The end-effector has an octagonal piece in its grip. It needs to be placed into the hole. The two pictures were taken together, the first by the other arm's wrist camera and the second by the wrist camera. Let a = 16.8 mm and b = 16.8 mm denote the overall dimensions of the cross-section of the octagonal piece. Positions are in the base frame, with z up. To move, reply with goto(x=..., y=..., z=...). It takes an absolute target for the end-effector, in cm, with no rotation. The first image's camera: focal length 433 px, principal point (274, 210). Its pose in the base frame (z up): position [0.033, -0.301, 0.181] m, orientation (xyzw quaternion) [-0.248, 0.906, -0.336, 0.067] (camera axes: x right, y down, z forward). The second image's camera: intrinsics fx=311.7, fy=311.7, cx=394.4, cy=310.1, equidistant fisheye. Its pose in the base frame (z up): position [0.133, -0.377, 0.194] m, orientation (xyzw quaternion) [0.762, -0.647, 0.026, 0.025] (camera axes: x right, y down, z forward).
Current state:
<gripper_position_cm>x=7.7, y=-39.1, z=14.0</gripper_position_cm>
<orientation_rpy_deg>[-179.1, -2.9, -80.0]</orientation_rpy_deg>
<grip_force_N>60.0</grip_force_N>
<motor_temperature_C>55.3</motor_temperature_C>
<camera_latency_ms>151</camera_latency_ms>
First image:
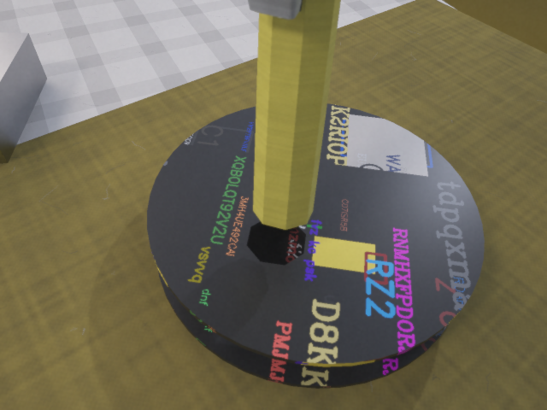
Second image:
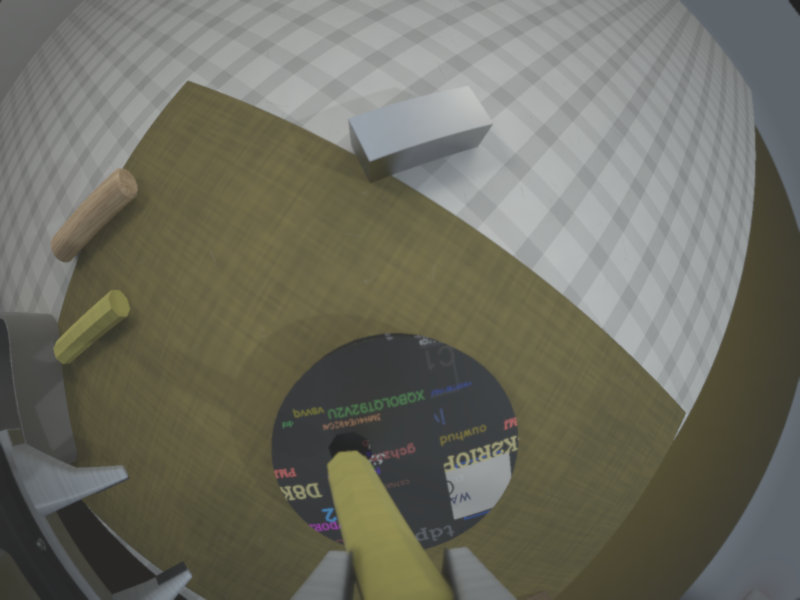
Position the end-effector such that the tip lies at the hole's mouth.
goto(x=7.8, y=-39.1, z=12.5)

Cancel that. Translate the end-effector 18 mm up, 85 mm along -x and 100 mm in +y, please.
goto(x=-0.8, y=-29.1, z=15.8)

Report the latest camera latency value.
151 ms
